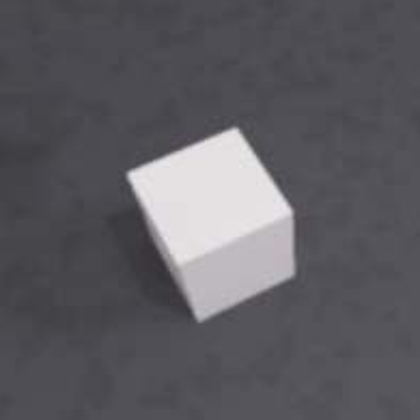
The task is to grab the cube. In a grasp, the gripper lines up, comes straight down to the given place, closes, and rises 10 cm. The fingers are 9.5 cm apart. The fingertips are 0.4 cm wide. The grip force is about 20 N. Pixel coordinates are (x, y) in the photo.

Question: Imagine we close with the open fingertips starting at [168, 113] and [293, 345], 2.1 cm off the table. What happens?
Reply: It's held firmly, and lifts cleanly.
